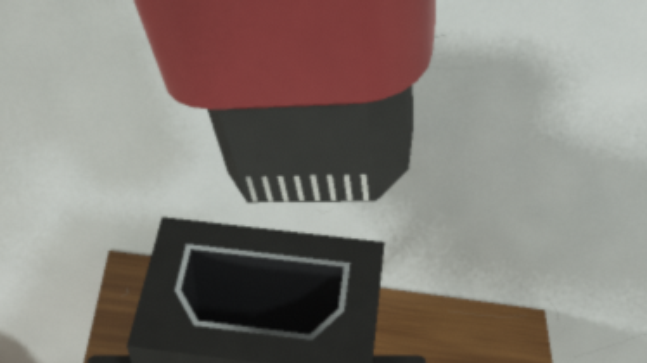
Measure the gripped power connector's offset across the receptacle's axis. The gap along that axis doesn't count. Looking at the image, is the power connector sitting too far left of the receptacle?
No

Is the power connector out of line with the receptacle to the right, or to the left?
right

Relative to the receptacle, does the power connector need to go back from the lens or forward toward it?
Forward toward the lens, 3 mm.

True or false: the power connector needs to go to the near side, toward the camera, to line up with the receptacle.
True

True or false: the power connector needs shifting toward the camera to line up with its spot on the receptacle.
True

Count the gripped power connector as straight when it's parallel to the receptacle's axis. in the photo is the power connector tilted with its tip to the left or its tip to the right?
right

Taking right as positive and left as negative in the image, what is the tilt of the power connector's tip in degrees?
11.1°

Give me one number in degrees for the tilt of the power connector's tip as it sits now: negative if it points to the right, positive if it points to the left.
-11.1°
